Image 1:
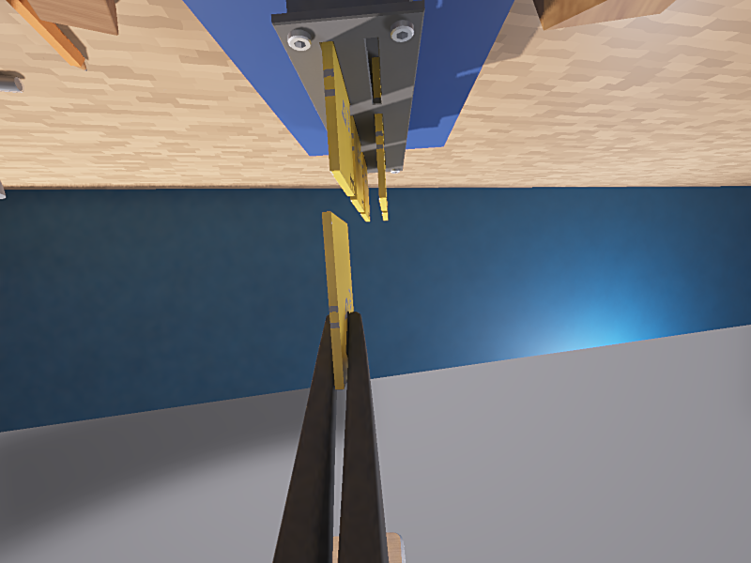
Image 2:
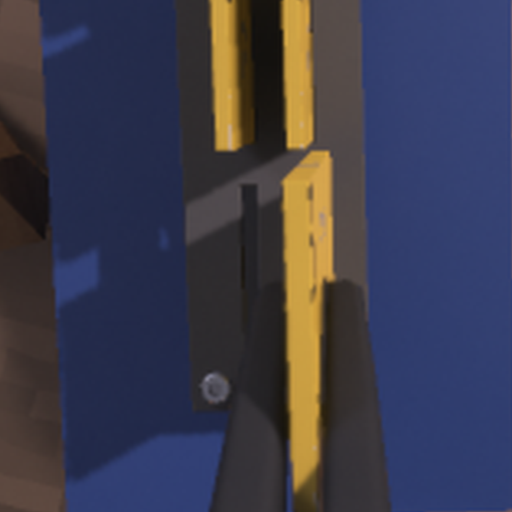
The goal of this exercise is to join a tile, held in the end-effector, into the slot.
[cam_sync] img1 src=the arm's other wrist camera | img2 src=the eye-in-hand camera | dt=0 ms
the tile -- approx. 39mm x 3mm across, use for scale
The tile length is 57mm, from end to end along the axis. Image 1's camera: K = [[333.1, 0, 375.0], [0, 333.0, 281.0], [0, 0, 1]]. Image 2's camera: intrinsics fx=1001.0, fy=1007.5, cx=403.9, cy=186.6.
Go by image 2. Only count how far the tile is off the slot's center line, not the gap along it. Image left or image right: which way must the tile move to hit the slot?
Image left

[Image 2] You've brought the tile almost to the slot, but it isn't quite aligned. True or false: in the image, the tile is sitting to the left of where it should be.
False

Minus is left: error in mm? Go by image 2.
17.0 mm

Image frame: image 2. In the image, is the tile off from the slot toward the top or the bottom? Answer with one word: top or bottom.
top

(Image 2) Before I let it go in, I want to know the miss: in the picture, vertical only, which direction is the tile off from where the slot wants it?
Up
